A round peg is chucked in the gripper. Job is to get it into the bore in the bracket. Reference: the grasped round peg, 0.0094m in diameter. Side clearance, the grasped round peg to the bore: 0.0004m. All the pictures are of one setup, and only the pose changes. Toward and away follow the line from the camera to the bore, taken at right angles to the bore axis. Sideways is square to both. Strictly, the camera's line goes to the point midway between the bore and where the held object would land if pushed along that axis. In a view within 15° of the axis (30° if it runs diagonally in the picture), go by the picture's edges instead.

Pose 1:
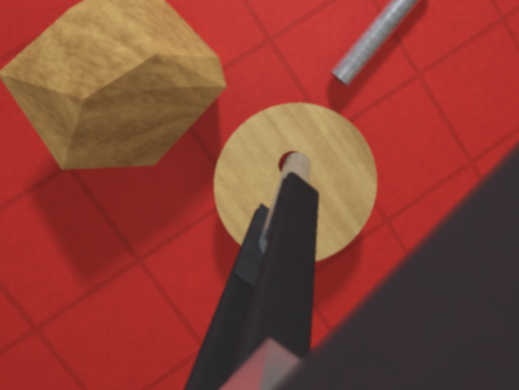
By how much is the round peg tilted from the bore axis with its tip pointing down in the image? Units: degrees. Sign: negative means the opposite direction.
-9
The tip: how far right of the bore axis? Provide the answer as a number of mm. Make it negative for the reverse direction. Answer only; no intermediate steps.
1.8
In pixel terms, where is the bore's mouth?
(292, 164)
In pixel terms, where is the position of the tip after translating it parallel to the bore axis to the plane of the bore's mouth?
(297, 164)
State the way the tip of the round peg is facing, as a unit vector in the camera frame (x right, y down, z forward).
[0.00, -0.21, 0.98]

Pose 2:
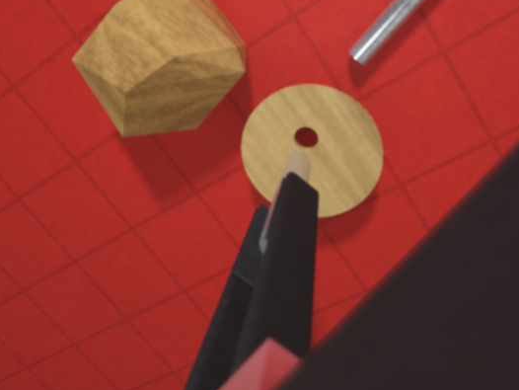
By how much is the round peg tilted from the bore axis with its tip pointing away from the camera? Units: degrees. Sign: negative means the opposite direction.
9
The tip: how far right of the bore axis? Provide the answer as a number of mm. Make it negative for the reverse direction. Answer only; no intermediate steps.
1.1
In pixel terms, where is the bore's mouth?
(306, 138)
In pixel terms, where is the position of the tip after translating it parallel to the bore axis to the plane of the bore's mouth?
(307, 142)
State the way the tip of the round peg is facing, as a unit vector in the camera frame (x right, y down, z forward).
[0.00, -0.21, 0.98]

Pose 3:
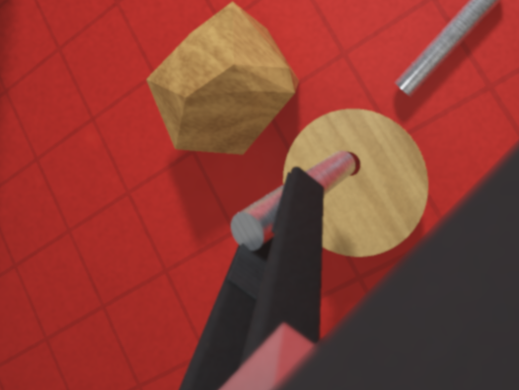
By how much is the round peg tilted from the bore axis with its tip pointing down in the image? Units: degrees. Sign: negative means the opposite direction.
-11
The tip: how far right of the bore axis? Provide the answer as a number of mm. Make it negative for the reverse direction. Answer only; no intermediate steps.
2.7
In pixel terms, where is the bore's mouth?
(348, 164)
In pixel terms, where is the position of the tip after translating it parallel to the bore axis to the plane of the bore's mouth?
(354, 157)
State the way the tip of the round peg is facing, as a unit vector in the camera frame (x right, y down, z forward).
[0.44, -0.18, 0.88]

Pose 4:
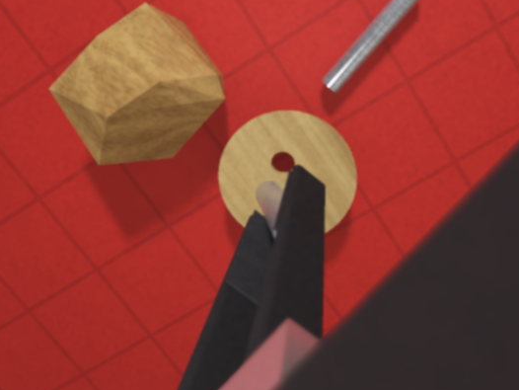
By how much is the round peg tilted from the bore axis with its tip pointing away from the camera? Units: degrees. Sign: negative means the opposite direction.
18
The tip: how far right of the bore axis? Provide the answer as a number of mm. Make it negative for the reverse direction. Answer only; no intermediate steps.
-0.9
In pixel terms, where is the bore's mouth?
(282, 163)
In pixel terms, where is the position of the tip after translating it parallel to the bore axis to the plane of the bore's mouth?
(278, 168)
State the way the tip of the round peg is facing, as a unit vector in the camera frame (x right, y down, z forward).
[-0.25, 0.03, 0.97]
